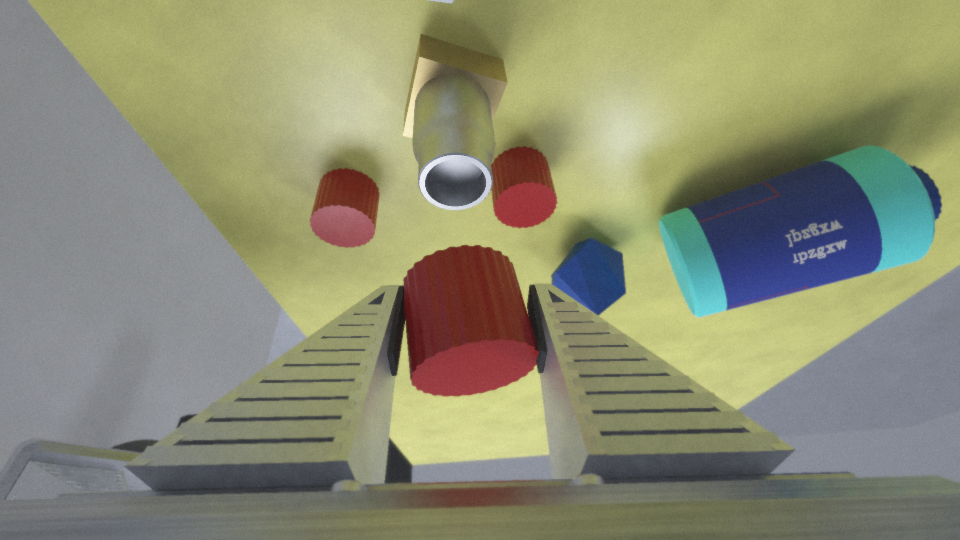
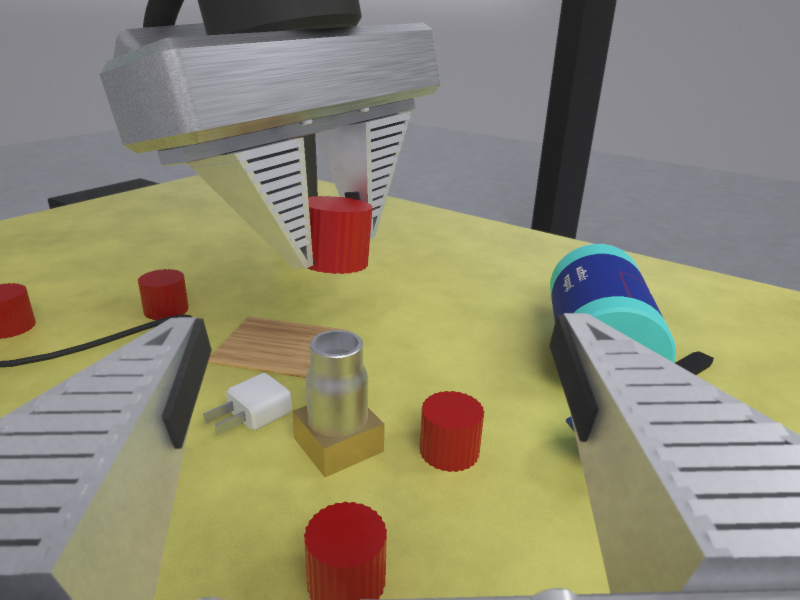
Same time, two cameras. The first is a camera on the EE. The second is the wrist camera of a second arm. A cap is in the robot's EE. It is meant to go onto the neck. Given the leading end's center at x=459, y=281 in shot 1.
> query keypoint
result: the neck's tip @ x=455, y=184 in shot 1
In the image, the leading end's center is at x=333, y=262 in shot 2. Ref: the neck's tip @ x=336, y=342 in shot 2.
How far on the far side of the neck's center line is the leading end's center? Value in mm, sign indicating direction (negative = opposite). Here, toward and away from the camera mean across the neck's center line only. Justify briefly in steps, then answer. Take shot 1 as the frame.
Shot 1: leading end at x=459, y=281, neck at x=455, y=184
Shot 2: leading end at x=333, y=262, neck at x=336, y=342
Let g be the gap along the axis, d the offset away from shot 1's camera, and s the offset to the right in shot 1
s ≈ -0.1 mm
In shot 1 it looks 27.8 mm out along the axis: 0.66 g + 0.75 d = 27.8
In shot 2 it looks 37.3 mm out along the axis: 0.86 g - 0.35 d + 0.37 s = 37.3
Solving: g = 43.1 mm, d = -0.8 mm
Final answer: -0.8
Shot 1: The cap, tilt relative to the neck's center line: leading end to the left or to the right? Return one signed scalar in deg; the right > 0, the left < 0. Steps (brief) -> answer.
Leading end at x=459, y=281
20 mm back along its center line: x=471, y=343
If it were straight, that would be at x=462, y=344
The difference has a component of 9.1 px to the right
At about 3.82 px/mm, that's 9.1 / 3.82 = 2.4 mm
Its back end leans asin(2.4 / 20) = 7° that way, so its leading end points to the left
Final answer: -7
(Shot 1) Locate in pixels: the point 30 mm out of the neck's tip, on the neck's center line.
x=458, y=249
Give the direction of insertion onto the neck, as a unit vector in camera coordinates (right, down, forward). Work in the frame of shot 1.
[-0.06, -0.80, 0.59]
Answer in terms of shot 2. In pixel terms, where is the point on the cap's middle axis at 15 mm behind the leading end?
x=334, y=231
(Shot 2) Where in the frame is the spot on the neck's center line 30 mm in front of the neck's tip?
x=335, y=288
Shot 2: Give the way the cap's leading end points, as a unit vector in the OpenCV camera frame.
[-0.10, 0.93, 0.35]
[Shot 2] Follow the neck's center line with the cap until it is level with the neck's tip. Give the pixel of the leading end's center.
x=334, y=341
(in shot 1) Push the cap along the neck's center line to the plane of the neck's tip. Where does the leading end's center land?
x=455, y=182
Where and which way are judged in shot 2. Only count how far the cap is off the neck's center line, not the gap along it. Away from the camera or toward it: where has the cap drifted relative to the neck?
Away from it
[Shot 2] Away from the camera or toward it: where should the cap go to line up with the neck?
Toward it
